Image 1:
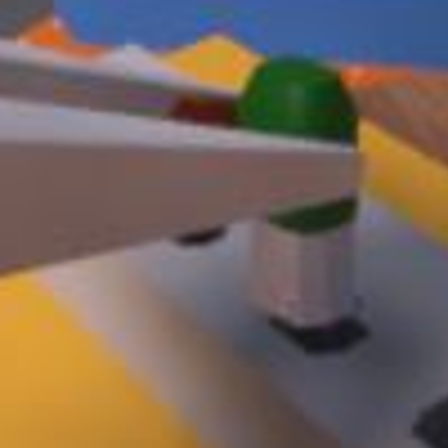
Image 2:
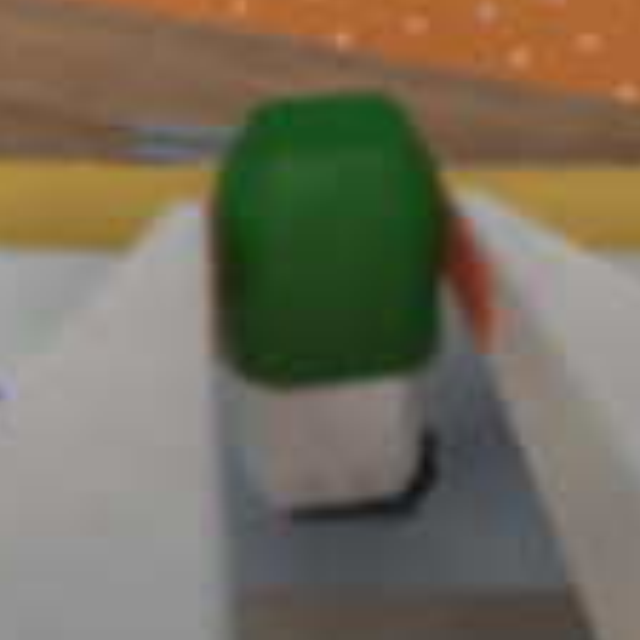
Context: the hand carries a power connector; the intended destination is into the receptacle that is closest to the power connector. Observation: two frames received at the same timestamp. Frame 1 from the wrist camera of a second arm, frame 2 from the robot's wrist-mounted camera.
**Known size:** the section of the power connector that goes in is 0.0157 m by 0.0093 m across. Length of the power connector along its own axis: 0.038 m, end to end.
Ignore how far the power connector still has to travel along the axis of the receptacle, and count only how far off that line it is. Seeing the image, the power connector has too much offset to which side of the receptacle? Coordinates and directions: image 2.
The left

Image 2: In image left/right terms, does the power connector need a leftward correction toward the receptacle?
No
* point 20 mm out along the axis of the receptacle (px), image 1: (303, 216)

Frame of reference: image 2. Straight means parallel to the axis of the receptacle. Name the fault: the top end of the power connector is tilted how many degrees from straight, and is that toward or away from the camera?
10 degrees away from the camera

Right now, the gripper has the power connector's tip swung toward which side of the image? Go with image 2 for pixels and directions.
Right
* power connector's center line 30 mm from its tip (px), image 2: (329, 210)

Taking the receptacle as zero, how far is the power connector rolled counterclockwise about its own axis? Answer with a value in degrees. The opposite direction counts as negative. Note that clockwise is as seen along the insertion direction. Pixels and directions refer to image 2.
7
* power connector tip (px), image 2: (333, 468)
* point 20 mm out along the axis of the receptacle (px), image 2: (368, 340)
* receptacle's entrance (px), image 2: (353, 469)
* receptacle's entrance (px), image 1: (317, 323)
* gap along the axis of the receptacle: 3.3 mm
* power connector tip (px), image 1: (296, 305)
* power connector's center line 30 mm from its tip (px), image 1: (297, 124)
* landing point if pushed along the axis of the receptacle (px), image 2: (331, 487)
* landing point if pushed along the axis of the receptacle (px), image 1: (298, 322)

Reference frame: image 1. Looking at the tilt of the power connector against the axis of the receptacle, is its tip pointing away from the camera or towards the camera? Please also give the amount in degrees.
towards, 8 deg

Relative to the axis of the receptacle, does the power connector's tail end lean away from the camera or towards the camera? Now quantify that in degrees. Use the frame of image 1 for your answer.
away, 8 deg
